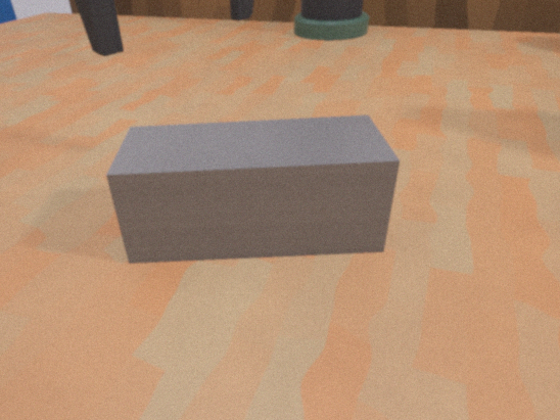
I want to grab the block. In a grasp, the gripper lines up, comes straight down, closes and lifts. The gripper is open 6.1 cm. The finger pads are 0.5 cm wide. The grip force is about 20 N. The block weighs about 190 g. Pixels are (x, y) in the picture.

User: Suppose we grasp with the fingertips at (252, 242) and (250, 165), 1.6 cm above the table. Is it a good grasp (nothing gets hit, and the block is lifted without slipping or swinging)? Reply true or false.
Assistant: true
